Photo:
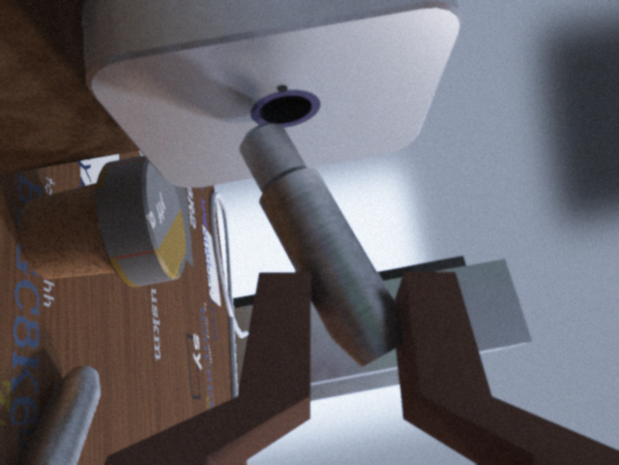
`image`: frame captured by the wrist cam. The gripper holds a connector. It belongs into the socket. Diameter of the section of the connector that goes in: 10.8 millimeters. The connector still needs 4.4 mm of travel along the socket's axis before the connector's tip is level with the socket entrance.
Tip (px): (259,134)
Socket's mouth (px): (285,110)
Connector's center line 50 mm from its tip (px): (379,348)
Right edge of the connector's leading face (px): (274,127)
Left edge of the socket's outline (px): (259,114)
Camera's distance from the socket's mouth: 10.7 cm
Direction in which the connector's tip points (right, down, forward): [-0.47, -0.84, 0.28]
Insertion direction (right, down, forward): [-0.18, -0.95, 0.27]
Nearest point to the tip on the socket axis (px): (289,128)
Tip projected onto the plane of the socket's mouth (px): (256,116)
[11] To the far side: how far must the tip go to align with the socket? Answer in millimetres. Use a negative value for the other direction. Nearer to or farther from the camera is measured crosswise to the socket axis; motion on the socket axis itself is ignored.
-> -1
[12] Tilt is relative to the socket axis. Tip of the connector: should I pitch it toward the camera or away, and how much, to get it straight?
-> Toward, 2°
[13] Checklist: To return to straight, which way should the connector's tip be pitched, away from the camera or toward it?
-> The tip should be pitched 2° toward the camera.
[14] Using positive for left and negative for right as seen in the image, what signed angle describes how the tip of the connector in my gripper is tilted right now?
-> 18°
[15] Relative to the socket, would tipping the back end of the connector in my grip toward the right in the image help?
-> No
